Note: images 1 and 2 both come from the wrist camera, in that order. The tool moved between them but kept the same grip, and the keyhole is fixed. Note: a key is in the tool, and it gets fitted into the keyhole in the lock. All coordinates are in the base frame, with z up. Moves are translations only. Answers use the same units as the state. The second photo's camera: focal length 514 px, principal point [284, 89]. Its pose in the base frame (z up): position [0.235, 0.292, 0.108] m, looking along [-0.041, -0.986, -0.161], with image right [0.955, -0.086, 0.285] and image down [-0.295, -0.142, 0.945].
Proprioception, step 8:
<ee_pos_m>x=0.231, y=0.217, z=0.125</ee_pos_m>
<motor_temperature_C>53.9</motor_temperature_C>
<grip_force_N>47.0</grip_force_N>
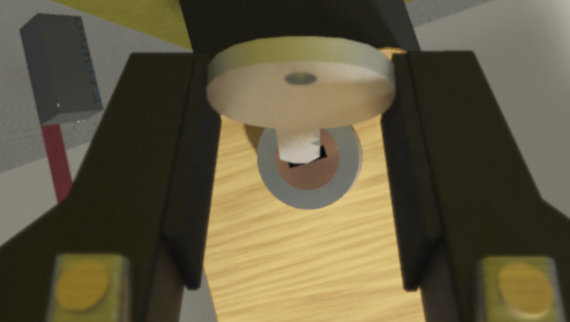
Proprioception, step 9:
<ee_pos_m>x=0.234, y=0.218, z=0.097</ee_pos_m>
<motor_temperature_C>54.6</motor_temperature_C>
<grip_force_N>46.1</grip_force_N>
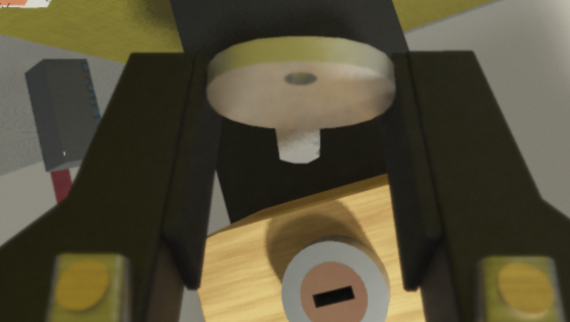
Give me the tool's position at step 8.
x=0.231, y=0.217, z=0.125
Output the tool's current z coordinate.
0.097 m
